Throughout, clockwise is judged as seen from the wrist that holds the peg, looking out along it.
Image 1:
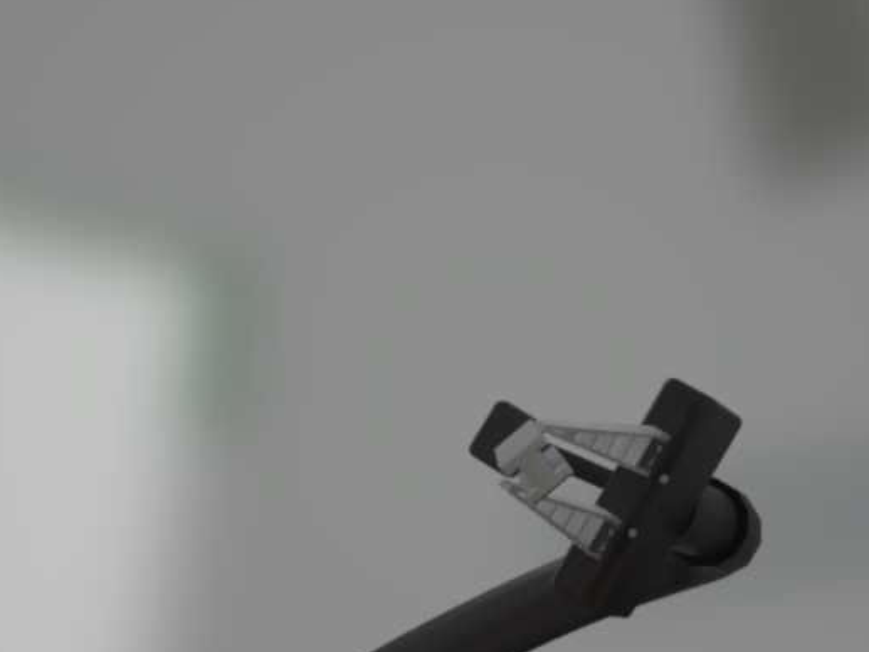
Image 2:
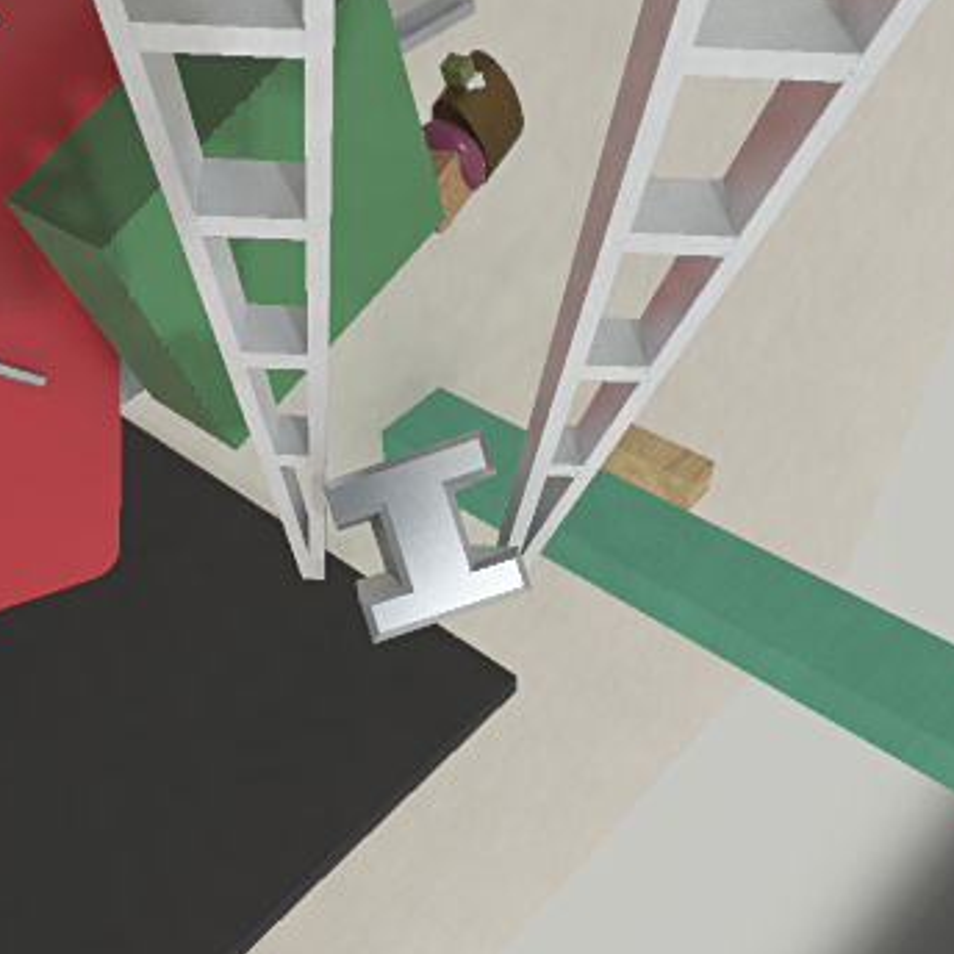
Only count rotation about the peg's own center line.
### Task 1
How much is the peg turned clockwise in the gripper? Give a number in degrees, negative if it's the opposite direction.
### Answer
-20

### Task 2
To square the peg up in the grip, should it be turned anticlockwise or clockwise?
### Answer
clockwise
